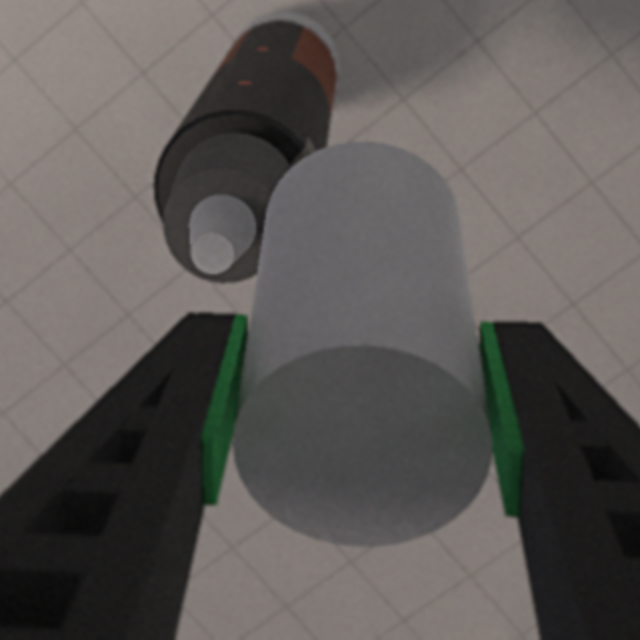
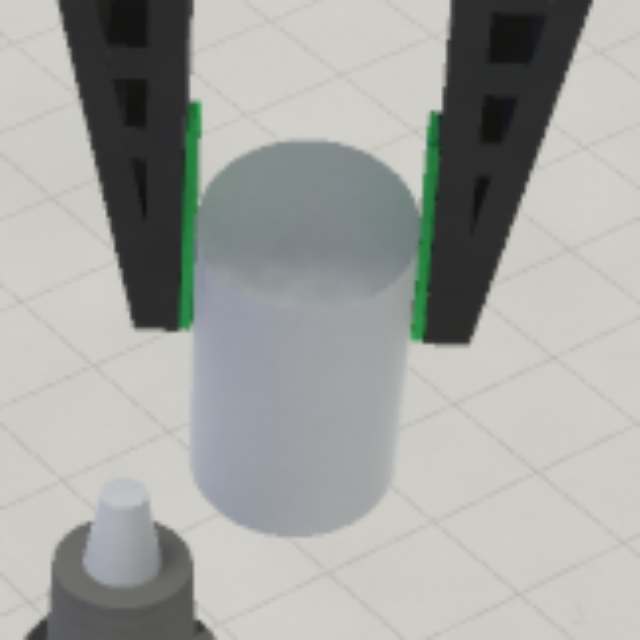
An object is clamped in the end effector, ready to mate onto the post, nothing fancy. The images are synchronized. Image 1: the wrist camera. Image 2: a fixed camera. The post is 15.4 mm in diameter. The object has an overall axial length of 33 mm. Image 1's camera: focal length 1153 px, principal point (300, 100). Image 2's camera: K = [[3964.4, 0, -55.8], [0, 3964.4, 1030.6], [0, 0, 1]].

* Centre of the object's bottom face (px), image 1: (362, 226)
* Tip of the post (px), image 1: (212, 253)
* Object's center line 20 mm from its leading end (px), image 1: (362, 345)
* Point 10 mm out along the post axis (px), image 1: (198, 289)
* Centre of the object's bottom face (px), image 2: (292, 456)
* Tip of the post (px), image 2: (123, 493)
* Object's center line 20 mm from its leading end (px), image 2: (301, 321)
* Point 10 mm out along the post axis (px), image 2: (125, 411)
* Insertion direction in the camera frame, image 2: [0.02, 0.67, 0.74]
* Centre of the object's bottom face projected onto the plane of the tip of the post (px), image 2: (291, 473)
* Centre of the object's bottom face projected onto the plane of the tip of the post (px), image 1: (362, 219)
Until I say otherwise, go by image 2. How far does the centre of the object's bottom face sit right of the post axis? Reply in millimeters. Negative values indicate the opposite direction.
16.2
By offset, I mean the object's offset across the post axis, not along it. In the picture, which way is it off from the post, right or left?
right
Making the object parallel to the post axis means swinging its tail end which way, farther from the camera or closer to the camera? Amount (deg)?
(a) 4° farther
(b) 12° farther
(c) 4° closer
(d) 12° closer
b
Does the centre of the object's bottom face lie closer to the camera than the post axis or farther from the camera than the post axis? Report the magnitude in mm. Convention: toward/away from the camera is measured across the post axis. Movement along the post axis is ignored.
3.6 mm farther
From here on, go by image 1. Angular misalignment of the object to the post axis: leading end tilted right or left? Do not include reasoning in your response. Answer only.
Left
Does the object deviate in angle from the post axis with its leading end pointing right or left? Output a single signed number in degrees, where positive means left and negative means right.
3
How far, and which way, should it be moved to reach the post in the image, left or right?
14.9 mm left
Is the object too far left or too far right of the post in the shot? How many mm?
Right, 14.9 mm
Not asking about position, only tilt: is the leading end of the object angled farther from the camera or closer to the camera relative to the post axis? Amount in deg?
12° closer
